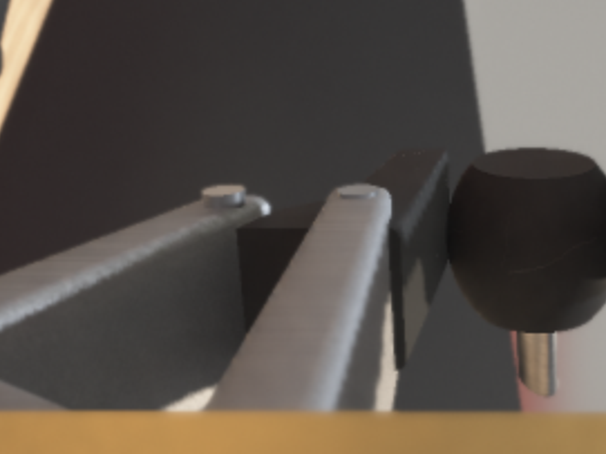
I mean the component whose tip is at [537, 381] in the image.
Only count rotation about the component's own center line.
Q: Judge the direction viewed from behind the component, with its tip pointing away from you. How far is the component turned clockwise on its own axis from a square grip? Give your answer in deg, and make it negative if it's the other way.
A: -24
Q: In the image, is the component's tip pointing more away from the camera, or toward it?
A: away
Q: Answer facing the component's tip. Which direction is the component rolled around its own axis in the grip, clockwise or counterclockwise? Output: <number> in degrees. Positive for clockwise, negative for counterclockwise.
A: 24
